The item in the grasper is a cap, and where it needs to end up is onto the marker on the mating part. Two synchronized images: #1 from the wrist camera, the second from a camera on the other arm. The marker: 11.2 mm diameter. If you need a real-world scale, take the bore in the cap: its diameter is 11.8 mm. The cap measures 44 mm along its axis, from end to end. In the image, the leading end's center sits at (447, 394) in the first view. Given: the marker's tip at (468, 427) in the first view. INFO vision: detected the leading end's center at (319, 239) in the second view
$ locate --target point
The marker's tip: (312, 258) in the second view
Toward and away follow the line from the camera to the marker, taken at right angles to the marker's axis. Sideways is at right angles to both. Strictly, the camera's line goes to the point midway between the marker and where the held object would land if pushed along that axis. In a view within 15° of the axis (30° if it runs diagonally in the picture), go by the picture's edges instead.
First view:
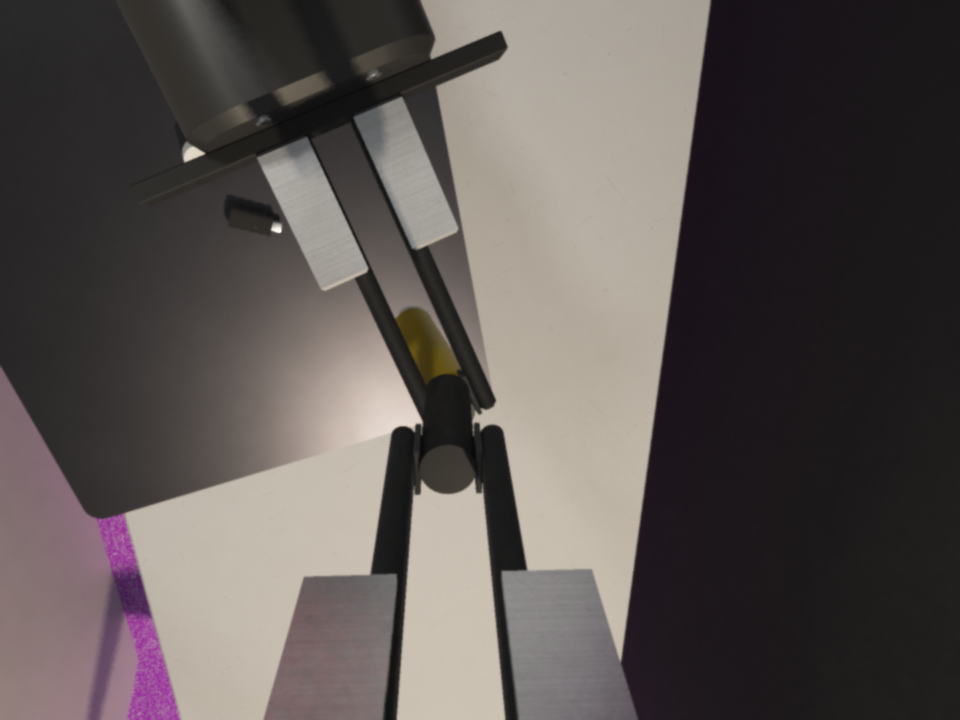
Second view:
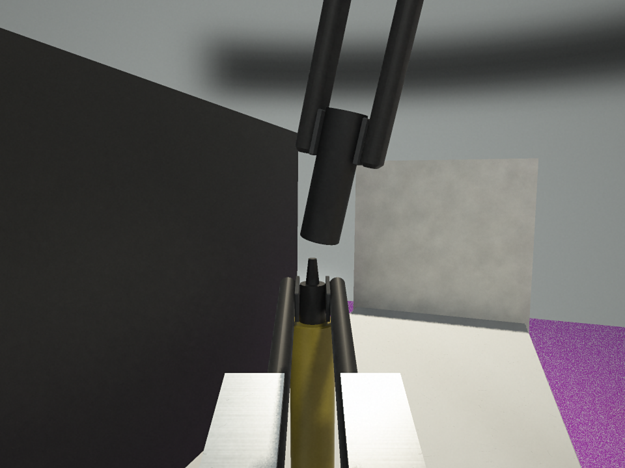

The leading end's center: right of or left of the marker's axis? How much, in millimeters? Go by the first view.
left, 0.9 mm

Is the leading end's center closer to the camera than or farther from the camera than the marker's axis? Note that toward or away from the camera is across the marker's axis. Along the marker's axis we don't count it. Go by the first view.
closer

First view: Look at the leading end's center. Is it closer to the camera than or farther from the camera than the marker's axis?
closer

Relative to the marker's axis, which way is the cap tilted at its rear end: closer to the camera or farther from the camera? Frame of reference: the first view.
closer

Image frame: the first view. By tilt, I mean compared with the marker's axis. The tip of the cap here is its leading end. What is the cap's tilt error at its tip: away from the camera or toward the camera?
The tip is off by 6° away from the camera.

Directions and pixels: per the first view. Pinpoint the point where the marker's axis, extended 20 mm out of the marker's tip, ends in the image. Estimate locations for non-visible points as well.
(485, 458)

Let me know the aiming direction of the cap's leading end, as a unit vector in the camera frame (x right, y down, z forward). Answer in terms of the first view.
[-0.05, -0.38, 0.93]

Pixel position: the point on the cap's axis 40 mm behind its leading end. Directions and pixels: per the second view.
(344, 123)

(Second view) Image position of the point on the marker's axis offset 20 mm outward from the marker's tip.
(312, 208)

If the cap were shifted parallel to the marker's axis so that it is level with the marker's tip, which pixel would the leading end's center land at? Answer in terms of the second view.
(319, 269)

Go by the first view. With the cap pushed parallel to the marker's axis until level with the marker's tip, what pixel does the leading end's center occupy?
(439, 379)
